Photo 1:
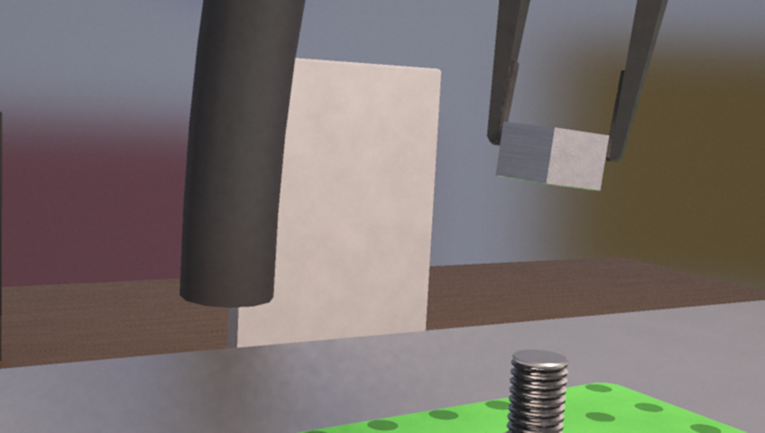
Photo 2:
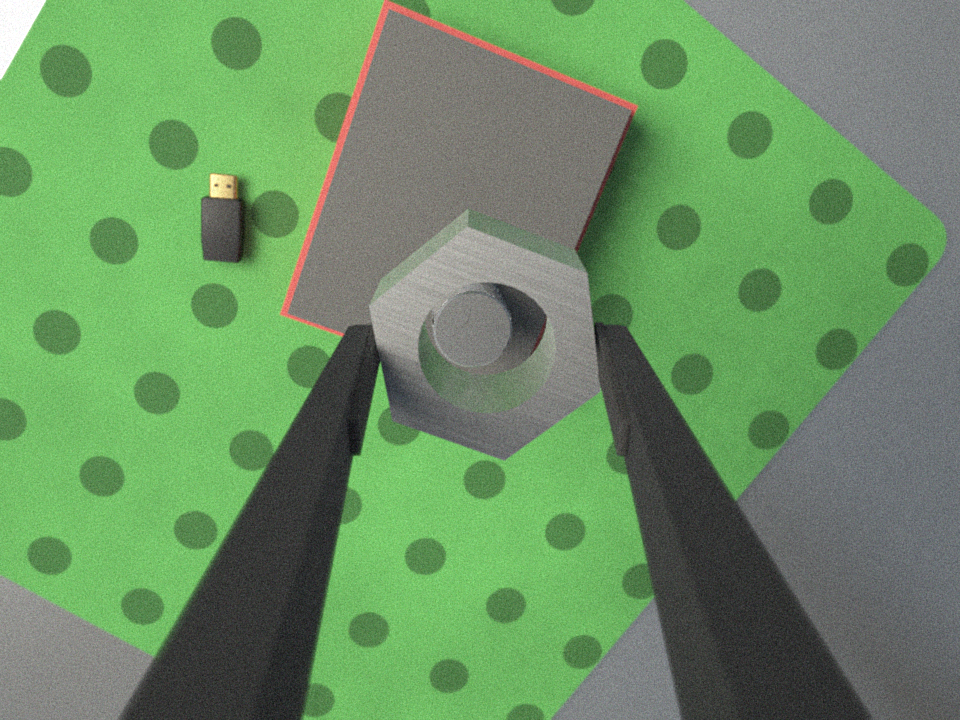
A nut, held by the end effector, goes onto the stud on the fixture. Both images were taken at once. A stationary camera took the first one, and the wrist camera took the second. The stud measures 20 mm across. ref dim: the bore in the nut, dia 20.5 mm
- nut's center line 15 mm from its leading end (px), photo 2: (486, 345)
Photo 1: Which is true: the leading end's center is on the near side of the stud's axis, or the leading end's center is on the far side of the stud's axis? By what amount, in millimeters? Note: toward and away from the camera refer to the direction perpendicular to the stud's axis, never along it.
near side, 17.2 mm
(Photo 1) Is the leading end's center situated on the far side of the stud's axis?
no
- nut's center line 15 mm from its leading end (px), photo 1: (555, 135)
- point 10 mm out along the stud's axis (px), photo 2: (475, 340)
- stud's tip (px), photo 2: (473, 330)
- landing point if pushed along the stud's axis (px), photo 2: (466, 259)
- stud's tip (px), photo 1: (540, 356)
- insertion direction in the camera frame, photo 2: [-0.07, -0.27, 0.96]
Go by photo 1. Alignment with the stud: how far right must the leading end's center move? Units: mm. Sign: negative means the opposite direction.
+1.6
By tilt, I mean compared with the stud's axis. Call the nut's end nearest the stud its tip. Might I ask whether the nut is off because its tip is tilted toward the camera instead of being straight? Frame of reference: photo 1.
Yes
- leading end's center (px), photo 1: (548, 182)
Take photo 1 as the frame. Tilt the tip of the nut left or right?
Right
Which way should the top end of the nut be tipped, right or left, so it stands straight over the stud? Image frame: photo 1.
It should be tipped left.
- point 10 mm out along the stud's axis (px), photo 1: (542, 328)
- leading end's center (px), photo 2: (486, 317)
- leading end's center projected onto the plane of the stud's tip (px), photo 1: (534, 369)
